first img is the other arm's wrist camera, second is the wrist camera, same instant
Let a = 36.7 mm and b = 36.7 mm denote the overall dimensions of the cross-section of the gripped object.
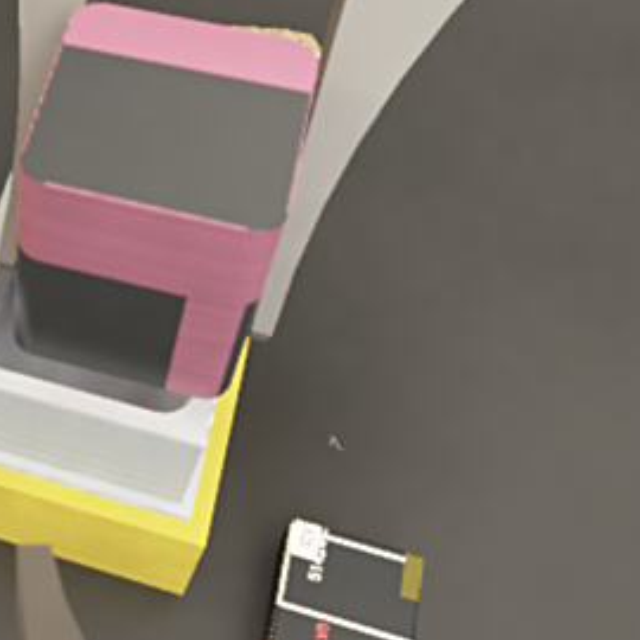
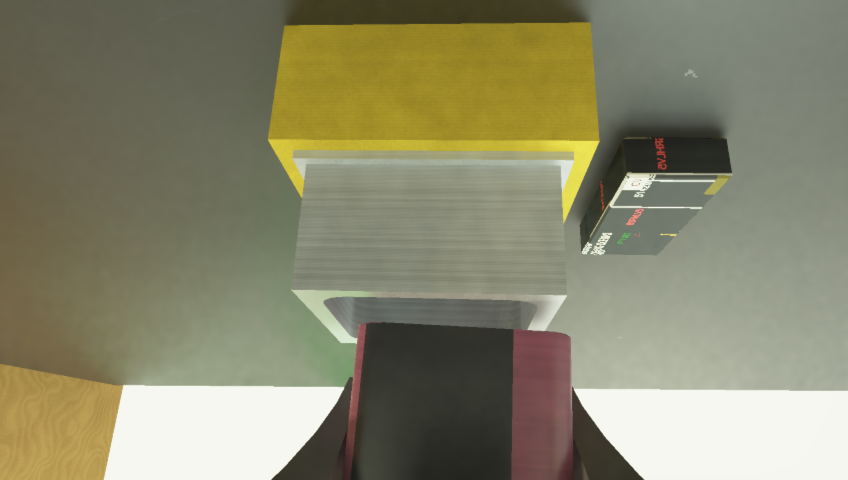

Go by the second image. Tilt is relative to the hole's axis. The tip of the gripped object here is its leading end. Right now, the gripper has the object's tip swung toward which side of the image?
Right

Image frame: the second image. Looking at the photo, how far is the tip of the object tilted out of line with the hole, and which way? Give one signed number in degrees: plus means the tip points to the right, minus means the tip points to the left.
2°

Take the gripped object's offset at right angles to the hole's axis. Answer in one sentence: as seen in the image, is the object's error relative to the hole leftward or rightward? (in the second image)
Its error is rightward.

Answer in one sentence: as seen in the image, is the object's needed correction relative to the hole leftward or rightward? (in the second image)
Its needed correction is leftward.

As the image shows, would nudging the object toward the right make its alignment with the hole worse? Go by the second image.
Yes

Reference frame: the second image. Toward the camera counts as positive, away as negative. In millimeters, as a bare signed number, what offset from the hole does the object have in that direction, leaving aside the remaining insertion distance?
1

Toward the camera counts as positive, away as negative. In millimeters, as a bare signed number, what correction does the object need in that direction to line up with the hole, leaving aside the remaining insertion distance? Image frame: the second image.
-1

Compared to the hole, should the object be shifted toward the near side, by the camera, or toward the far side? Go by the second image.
Toward the far side, 1 mm.
